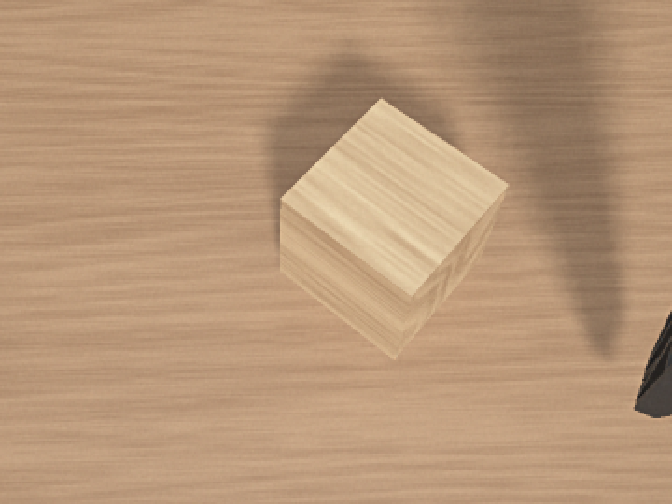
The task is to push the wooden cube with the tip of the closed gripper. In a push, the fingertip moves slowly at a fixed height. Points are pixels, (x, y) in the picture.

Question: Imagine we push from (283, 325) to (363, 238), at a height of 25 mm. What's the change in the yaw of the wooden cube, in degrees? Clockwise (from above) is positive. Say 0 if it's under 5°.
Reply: 0
